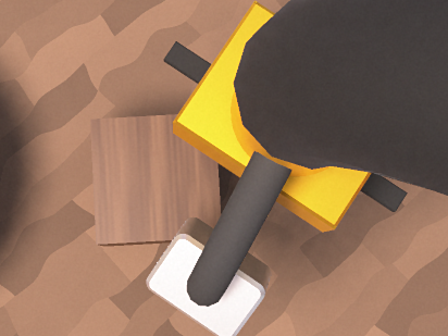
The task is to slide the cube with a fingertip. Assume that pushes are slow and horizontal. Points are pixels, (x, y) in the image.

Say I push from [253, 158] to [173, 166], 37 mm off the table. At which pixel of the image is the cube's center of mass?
[157, 182]

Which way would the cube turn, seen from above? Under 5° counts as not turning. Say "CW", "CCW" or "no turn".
CCW
